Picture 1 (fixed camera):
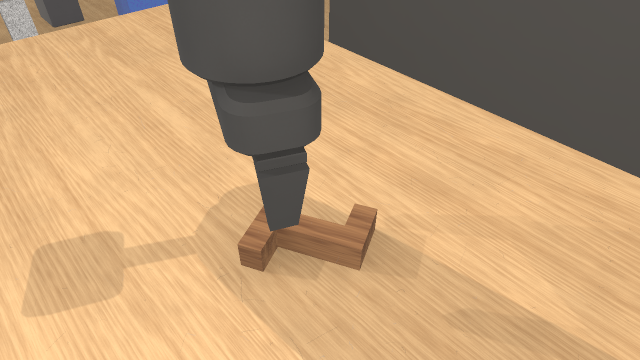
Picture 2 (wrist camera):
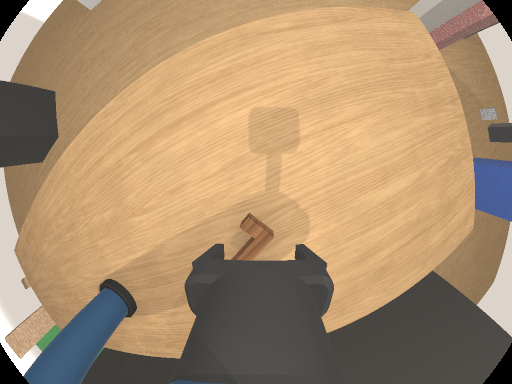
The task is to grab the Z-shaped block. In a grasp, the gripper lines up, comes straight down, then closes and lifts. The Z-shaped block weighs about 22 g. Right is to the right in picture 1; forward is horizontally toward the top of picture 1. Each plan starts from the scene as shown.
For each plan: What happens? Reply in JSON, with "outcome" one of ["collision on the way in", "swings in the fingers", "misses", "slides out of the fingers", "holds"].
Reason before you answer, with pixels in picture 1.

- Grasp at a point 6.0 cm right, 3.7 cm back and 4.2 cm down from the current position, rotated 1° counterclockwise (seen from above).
Open fingertips: [343, 232] and [393, 323]
Their height above the table: 1.4 cm
Way in: a finger hits the Z-shaped block at [344, 225].
Answer: {"outcome": "collision on the way in"}

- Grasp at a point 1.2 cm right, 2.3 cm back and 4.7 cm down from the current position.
Open fingertips: [272, 221] and [302, 306]
Their height above the table: 0.8 cm
Way in: a finger hits the Z-shaped block at [260, 211].
Answer: {"outcome": "collision on the way in"}

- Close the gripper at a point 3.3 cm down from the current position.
Open fingertips: [257, 184] and [283, 258]
Their height above the table: 2.3 cm
Way in: clear.
Between the pads: nothing. They close 0.3 cm short of it.
Answer: {"outcome": "misses"}

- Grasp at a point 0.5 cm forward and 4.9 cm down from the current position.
Open fingertips: [259, 196] and [284, 269]
Their height above the table: 0.7 cm
Way in: clear.
The fingers overlap it by 1.3 cm from their tips.
Width at the pads: 3.0 cm
Once gripped, the pads press on it about 25° from head-on.
Weight: about 22 g
Center of mass: [310, 236], 2.7 cm horizontally from the middle of where it's gripped
The pads can hold that.
Answer: {"outcome": "holds"}

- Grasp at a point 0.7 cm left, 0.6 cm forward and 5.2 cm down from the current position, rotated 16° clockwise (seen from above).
Open fingertips: [264, 196] and [259, 272]
Their height above the table: 0.4 cm
Way in: clear.
The fingers overlap it by 1.6 cm from their tips.
Width at the pads: 4.0 cm
Once gripped, the pads press on it head-on.
Weight: about 22 g
Center of mass: [310, 236], 3.2 cm horizontally from the middle of where it's gripped
The pads can hold that.
Answer: {"outcome": "holds"}

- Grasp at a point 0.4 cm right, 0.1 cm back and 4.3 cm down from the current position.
Open fingertips: [264, 196] and [291, 271]
Their height above the table: 1.3 cm
Way in: clear.
The fingers overlap it by 0.7 cm from their tips.
Width at the pads: 3.1 cm
Once gripped, the pads press on it about 20° from head-on.
Weight: about 22 g
Center of mass: [310, 236], 2.5 cm horizontally from the middle of where it's gripped
The pads can hold that.
Answer: {"outcome": "holds"}
